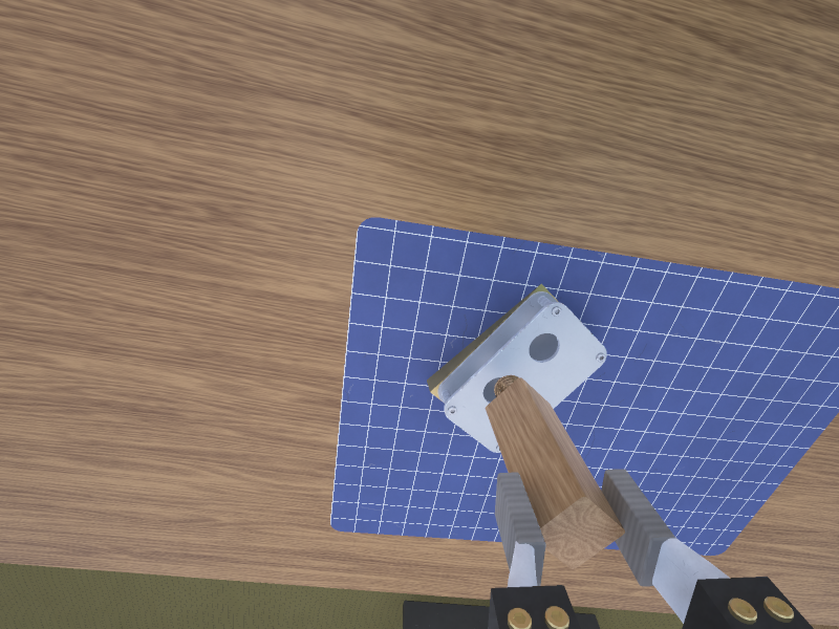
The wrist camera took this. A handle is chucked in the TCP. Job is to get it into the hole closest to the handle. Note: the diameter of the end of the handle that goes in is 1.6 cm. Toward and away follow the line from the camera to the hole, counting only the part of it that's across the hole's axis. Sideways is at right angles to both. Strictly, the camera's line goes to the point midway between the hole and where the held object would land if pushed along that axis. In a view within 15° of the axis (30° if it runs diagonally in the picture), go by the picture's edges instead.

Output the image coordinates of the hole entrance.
(498, 391)

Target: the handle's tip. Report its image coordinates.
(509, 388)

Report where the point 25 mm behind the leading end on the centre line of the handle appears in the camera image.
(521, 415)

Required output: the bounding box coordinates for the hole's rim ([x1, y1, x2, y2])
[483, 377, 513, 404]

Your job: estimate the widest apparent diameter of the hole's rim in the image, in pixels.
32

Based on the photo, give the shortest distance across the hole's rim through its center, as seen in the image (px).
26

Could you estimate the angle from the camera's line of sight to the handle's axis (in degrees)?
32

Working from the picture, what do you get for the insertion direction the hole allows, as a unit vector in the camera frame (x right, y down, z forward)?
[-0.15, -0.38, 0.91]

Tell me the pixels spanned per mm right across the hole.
1.8

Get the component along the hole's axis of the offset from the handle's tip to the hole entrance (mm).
16.5

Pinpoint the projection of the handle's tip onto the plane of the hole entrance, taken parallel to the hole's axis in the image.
(498, 372)

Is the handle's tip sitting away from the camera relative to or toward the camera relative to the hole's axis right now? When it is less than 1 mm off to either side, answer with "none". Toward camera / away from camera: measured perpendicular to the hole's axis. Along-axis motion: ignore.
Toward

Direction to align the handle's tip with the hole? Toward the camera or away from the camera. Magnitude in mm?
10.3 mm away

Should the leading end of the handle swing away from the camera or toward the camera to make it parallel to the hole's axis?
Toward

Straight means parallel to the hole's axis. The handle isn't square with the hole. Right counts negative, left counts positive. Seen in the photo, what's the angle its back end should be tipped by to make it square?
-4°

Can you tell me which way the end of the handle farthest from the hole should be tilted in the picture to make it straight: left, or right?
Right

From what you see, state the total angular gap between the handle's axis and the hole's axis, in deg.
7
